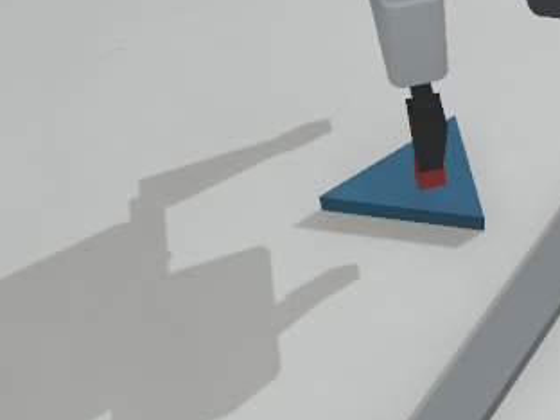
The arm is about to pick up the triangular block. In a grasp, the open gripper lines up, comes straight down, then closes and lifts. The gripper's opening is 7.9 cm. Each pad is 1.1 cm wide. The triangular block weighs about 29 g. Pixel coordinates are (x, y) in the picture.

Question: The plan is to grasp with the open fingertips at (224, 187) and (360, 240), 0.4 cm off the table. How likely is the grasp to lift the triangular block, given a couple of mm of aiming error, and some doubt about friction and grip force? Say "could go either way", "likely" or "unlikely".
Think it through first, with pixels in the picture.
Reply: Way in: clear.
Between the pads: nothing. They close 0.5 cm to the side of it.
Answer: unlikely
